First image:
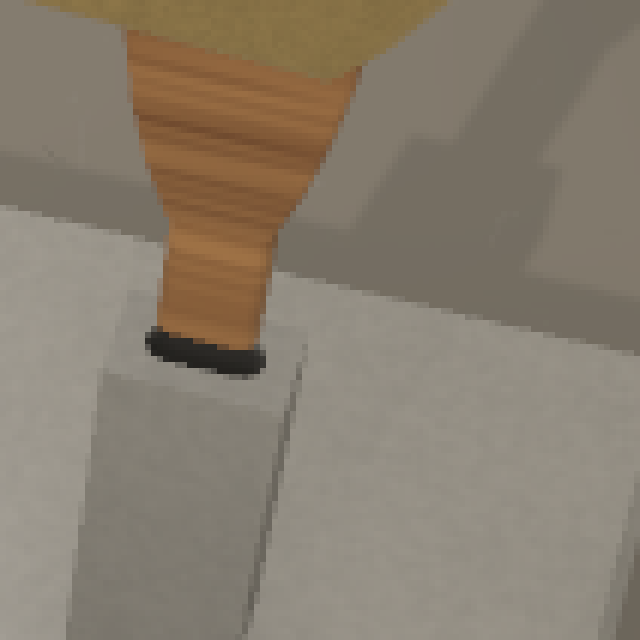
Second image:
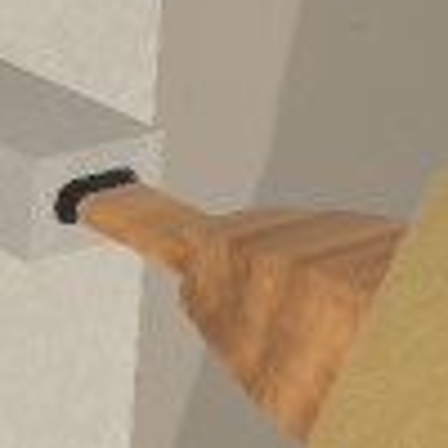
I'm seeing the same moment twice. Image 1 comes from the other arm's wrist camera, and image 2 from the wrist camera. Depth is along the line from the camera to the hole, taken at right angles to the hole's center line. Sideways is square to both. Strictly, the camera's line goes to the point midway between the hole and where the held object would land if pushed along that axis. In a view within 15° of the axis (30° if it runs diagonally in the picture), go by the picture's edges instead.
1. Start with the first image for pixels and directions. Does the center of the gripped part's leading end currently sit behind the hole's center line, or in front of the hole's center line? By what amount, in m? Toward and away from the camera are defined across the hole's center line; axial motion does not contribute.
behind, 0.0001 m
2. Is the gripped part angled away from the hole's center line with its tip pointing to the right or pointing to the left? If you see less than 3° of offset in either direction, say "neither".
neither
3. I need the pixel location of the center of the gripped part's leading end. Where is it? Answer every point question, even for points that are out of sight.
(207, 330)
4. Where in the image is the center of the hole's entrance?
(205, 350)
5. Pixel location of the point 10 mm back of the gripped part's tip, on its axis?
(235, 155)
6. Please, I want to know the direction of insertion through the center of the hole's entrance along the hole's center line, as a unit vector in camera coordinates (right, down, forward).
[0.00, 0.53, 0.85]
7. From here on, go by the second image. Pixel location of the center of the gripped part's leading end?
(110, 202)
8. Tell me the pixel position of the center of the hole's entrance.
(97, 195)
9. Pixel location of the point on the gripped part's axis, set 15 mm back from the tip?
(332, 311)
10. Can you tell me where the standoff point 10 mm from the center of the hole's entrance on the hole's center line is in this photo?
(237, 264)
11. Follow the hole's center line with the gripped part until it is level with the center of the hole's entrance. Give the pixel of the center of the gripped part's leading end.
(95, 194)
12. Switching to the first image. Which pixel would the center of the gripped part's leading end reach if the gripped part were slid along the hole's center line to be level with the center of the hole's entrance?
(203, 349)
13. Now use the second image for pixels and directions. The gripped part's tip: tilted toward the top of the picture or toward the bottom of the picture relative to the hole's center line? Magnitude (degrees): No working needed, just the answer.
up, 0.2°
